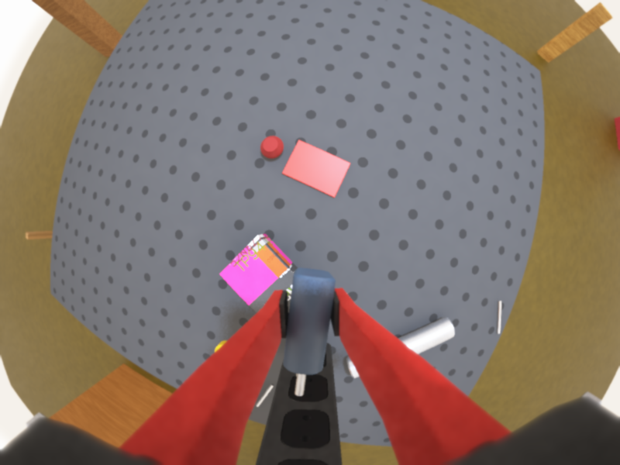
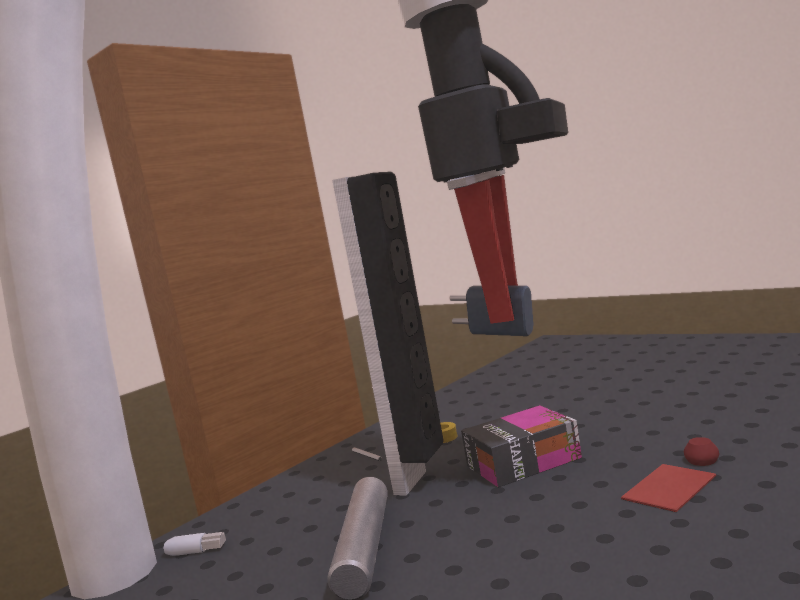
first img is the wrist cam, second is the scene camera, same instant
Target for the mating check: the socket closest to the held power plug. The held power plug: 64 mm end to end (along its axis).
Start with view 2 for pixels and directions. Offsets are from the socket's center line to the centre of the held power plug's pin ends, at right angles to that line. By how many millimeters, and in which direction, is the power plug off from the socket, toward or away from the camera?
3.2 mm away from the camera
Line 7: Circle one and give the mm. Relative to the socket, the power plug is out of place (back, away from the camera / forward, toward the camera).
Back, away from the camera, 3.2 mm
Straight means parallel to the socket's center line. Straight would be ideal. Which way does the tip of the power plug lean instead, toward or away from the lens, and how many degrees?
Away from the lens, 6°
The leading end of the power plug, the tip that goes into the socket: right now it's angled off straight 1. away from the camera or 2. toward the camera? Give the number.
1
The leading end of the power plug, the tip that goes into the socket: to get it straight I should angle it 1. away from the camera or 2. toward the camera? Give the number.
2
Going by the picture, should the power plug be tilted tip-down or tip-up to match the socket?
tip-down
